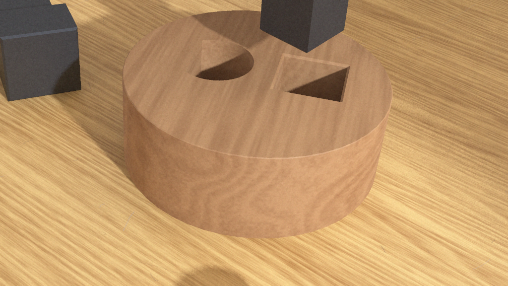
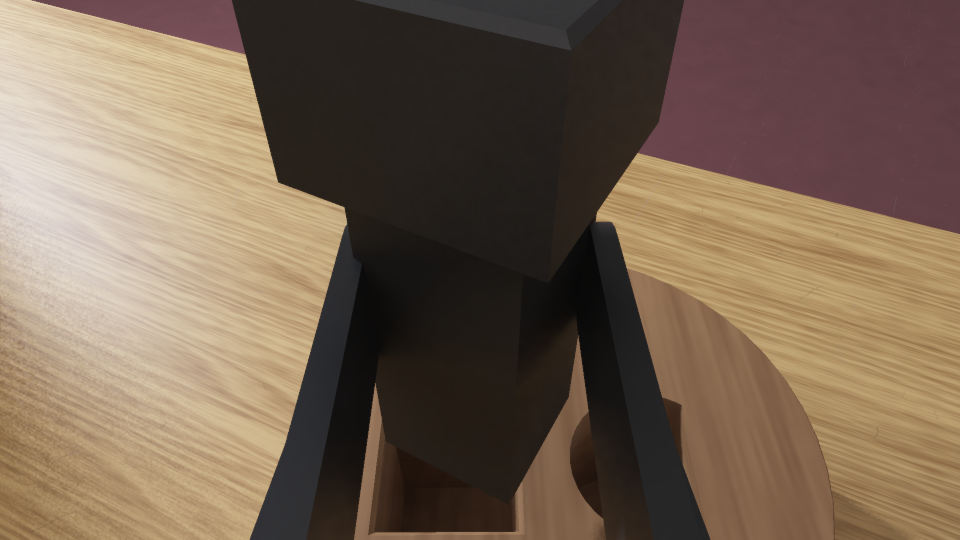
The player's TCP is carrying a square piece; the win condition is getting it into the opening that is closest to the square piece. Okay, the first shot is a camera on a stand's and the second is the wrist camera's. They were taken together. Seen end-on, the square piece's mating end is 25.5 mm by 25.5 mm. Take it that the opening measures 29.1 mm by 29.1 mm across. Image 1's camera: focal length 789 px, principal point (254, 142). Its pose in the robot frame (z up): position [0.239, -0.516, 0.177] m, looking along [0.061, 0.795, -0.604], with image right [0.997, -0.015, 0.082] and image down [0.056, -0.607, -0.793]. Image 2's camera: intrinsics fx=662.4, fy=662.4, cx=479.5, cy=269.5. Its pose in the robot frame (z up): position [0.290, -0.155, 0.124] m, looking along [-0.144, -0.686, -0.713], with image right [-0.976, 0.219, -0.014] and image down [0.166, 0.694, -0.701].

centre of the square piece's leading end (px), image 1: (301, 31)
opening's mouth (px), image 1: (311, 76)
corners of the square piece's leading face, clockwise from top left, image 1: (263, 31), (297, 12), (339, 32), (306, 53)
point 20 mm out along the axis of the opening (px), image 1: (317, 36)
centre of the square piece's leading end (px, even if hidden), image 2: (479, 422)
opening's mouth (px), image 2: (448, 463)
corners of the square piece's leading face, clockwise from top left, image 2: (458, 358), (560, 402), (505, 499), (395, 442)
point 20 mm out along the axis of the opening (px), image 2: (443, 412)
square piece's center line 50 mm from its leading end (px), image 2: (479, 217)
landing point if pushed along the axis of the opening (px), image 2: (481, 472)
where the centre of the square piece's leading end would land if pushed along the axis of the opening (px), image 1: (296, 71)
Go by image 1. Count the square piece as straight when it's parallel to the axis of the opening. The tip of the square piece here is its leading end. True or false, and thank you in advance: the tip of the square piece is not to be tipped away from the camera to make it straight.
True
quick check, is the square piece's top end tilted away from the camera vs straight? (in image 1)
no
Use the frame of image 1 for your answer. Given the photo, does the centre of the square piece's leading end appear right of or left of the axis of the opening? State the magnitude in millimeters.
left, 6.7 mm
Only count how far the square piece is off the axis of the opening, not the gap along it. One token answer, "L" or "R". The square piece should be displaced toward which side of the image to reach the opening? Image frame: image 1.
R
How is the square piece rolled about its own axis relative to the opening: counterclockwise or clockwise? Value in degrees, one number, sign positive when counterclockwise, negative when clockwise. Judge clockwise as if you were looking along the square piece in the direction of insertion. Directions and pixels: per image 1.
-29
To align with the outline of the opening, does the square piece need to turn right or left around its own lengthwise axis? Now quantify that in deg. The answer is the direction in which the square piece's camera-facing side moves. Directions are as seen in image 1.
right, 29°
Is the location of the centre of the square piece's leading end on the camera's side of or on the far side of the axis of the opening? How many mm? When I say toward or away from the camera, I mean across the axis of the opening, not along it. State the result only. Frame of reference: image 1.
far side, 2.7 mm
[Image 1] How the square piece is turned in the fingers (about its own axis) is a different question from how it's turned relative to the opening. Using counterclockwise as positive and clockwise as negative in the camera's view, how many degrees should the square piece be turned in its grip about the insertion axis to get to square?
+29°
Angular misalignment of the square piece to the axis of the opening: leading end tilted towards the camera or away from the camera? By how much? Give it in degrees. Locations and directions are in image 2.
towards, 2°
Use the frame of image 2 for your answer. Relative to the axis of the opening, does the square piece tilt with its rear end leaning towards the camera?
no
